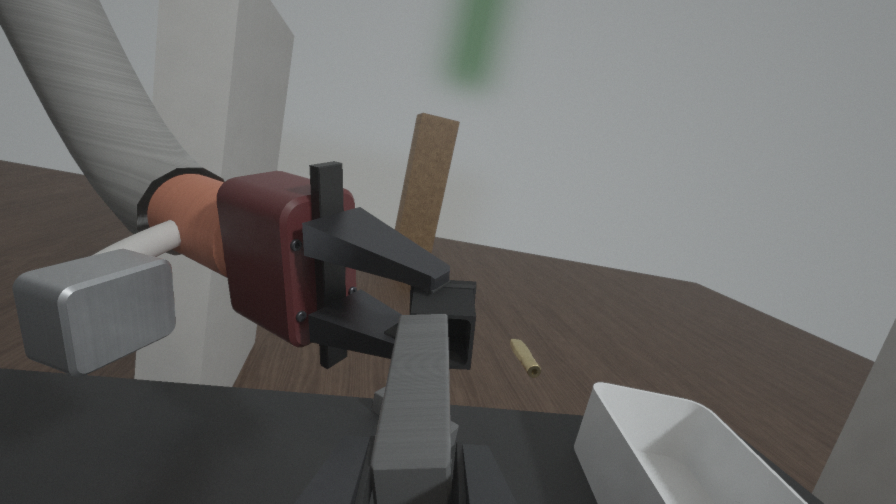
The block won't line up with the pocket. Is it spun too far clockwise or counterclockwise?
It's spun 6° too far counterclockwise.
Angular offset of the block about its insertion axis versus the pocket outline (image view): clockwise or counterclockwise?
counterclockwise
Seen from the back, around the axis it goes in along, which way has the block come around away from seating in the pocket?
Counterclockwise
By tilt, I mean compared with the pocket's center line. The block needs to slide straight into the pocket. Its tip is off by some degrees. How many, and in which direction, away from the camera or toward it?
3 degrees, away from the camera.
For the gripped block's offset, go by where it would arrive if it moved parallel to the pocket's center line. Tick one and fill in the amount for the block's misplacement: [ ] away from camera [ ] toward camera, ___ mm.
Toward camera, 4 mm
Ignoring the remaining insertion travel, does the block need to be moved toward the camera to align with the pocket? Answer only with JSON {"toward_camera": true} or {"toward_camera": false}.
{"toward_camera": false}
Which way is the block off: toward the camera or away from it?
Toward the camera, 4 mm.
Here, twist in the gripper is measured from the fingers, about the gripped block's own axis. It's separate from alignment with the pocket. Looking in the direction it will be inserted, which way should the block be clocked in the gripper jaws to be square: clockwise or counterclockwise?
Clockwise
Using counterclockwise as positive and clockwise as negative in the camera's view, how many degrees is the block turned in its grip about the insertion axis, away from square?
+7°
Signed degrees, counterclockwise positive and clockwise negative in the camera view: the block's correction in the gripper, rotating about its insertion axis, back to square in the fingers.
-7°
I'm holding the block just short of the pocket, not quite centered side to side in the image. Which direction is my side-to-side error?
Leftward.
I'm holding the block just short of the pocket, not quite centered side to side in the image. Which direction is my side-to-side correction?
Rightward.
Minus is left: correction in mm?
6 mm
